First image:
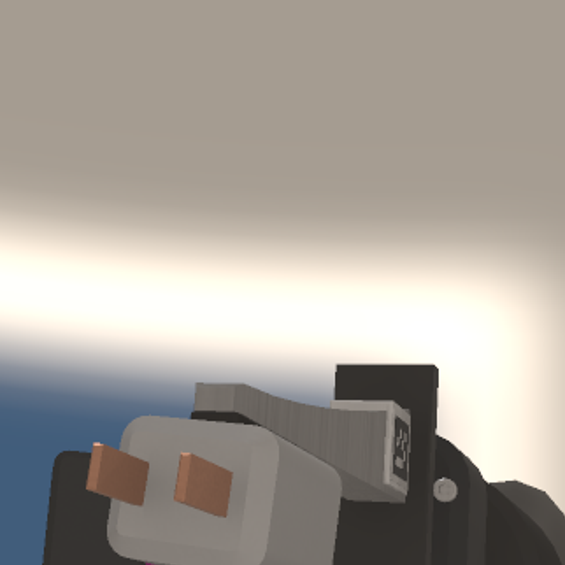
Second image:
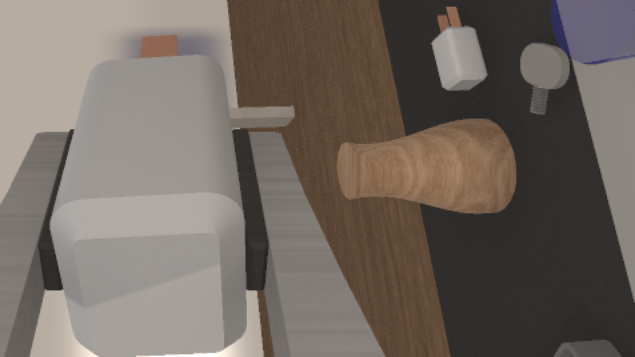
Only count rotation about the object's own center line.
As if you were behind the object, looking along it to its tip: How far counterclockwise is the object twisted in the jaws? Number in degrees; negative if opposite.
4
